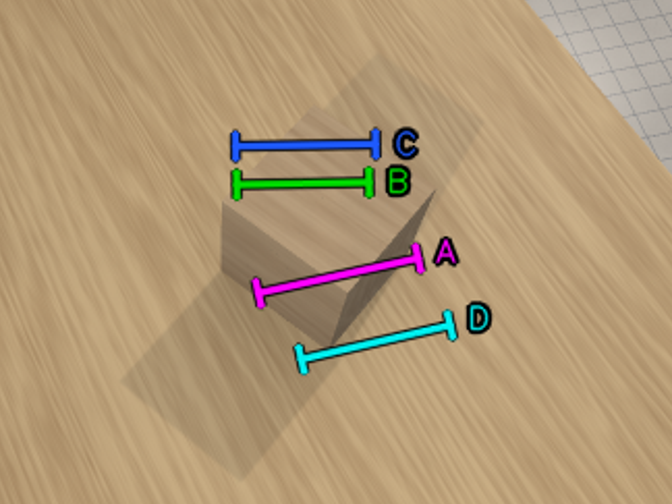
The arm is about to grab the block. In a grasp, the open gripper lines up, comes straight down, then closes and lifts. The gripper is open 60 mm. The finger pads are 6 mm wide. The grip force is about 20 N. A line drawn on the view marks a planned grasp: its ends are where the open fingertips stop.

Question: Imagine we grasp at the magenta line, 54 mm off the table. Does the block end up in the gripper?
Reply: No
